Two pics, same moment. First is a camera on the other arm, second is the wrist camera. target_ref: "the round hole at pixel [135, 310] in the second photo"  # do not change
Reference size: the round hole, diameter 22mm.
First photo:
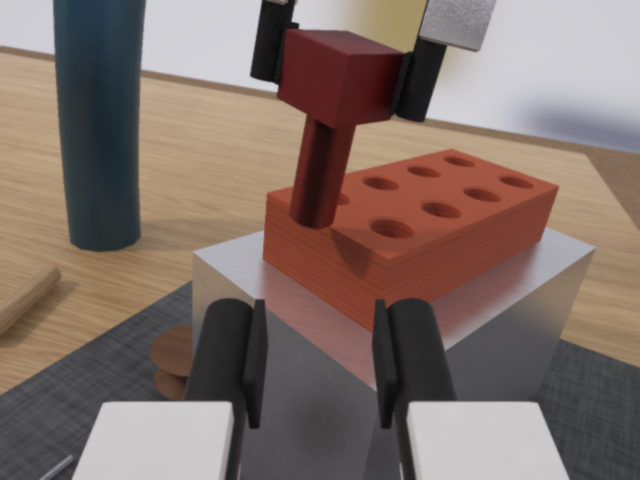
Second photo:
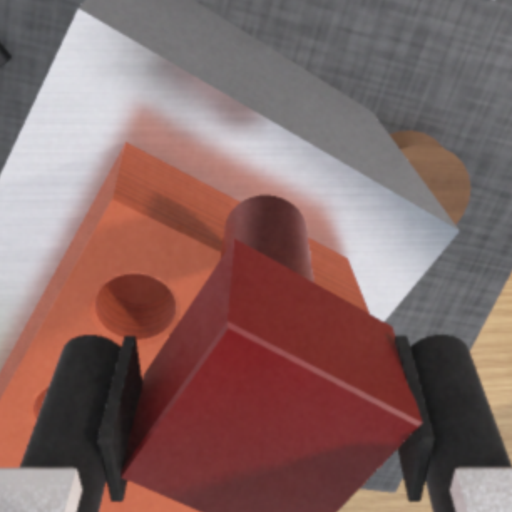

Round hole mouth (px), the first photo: [392, 226]
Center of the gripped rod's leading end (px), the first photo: [310, 220]
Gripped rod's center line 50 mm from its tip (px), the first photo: [333, 112]
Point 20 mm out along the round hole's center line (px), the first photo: [399, 188]
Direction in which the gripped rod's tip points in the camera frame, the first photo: [-0.19, 0.83, 0.52]
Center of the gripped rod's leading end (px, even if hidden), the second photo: [265, 230]
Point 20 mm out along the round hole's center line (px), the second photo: [130, 356]
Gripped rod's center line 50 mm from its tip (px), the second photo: [265, 345]
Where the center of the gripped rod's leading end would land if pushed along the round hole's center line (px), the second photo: [262, 216]
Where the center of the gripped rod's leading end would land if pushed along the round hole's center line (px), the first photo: [308, 235]
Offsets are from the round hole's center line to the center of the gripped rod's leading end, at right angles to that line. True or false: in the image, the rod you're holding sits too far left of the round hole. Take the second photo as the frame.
False
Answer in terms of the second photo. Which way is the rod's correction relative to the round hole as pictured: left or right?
Left
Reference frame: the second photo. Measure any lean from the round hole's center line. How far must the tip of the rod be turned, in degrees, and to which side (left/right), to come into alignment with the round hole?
6 degrees, left
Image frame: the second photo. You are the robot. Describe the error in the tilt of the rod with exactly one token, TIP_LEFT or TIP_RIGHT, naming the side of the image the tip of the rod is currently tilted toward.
TIP_RIGHT
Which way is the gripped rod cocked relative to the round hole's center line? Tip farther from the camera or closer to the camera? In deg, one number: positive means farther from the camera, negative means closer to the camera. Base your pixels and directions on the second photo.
3
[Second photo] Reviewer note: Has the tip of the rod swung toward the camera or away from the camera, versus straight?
The tip has swung 3° away from the camera.
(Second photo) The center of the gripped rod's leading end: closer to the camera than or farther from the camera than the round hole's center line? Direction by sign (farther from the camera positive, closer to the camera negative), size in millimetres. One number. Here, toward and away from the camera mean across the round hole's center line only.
-28
